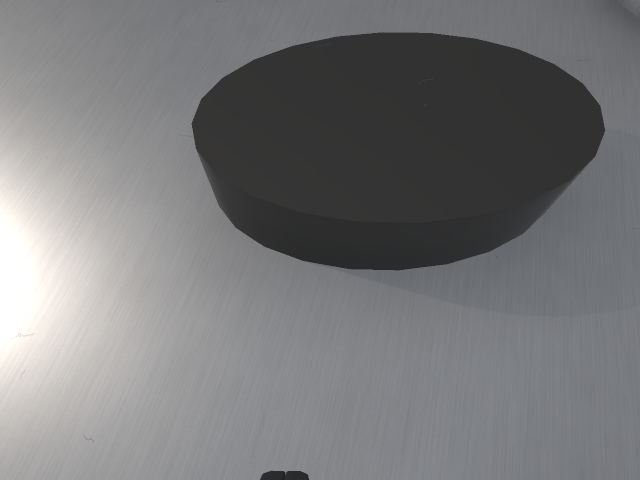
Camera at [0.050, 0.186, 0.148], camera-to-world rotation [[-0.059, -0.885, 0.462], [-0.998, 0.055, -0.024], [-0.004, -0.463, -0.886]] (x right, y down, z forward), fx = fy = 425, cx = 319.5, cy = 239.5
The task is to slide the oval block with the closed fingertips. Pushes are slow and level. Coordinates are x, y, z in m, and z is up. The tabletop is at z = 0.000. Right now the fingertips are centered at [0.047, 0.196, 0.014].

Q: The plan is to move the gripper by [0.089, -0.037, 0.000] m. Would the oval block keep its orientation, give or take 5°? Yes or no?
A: Yes

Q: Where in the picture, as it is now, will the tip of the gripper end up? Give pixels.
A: [378, 199]

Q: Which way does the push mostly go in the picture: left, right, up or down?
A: up

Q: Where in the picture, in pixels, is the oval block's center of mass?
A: [390, 148]

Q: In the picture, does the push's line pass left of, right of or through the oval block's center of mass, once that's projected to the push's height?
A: Through it
